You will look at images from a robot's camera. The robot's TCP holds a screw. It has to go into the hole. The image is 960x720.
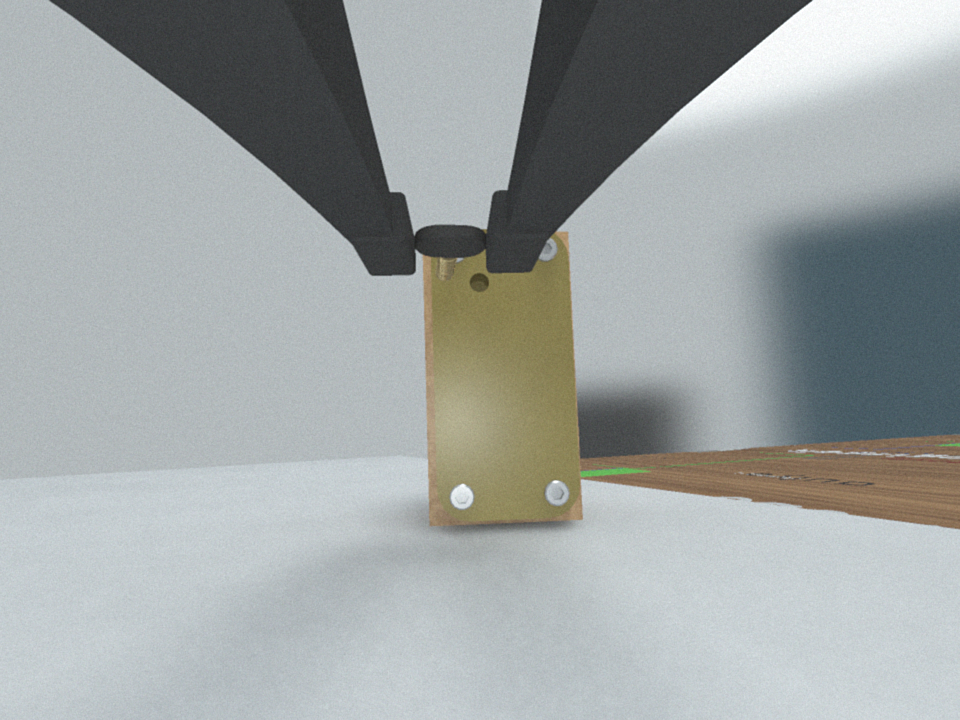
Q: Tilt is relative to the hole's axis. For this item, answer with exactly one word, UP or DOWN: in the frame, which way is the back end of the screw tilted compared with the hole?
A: UP
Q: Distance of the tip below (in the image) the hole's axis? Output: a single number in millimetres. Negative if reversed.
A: 0.2
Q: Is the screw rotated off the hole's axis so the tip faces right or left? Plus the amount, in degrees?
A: 6 degrees left
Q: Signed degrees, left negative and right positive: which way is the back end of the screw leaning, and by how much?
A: +6°
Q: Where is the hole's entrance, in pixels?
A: (479,282)
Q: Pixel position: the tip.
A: (444,273)
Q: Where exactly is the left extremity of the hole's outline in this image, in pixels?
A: (469,282)
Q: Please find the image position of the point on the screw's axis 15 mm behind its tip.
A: (450,242)
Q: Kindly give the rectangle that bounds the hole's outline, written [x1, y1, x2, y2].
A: [469, 273, 489, 292]
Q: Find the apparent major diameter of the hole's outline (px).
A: 20
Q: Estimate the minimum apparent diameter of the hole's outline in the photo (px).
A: 19
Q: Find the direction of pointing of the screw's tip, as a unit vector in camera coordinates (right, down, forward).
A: [-0.14, 0.23, 0.96]
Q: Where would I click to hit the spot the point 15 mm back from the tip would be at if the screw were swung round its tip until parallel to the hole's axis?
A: (442,252)
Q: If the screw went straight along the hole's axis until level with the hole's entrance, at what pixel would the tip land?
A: (445,282)
